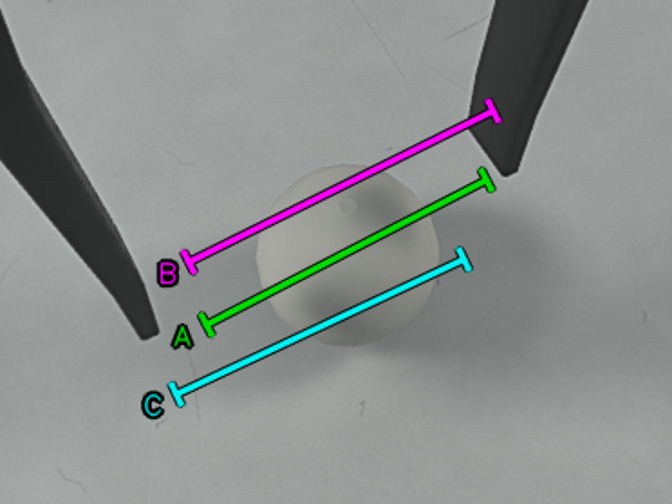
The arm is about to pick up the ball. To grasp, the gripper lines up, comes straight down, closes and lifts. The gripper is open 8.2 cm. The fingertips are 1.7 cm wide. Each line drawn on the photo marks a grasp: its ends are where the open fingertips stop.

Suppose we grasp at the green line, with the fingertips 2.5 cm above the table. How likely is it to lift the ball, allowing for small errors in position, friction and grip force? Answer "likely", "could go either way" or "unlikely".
likely
